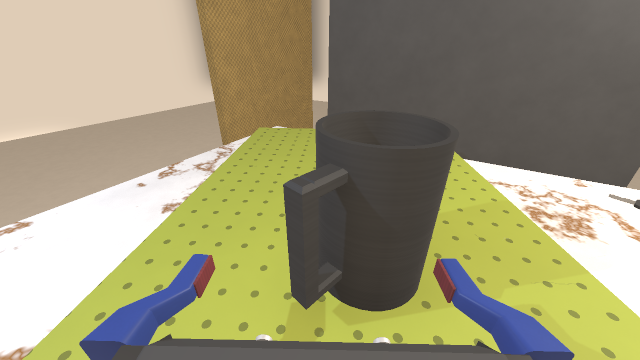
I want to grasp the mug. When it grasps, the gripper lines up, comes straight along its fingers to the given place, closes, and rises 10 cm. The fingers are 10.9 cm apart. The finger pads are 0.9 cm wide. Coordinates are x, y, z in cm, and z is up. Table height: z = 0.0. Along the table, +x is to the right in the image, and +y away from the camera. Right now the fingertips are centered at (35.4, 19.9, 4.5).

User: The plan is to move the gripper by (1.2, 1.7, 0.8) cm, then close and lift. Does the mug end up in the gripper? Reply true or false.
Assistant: true
